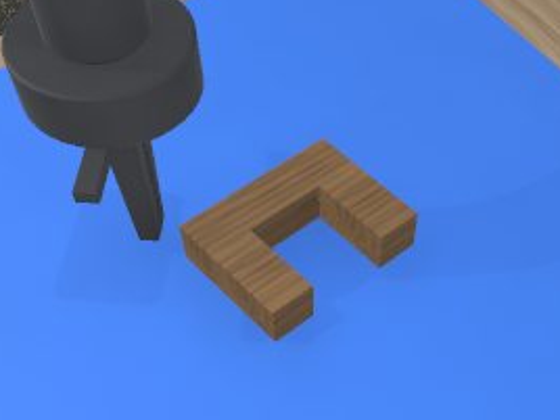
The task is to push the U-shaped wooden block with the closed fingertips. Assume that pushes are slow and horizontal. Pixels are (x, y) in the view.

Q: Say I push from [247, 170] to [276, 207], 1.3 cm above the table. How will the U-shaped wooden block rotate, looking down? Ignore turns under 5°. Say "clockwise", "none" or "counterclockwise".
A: none
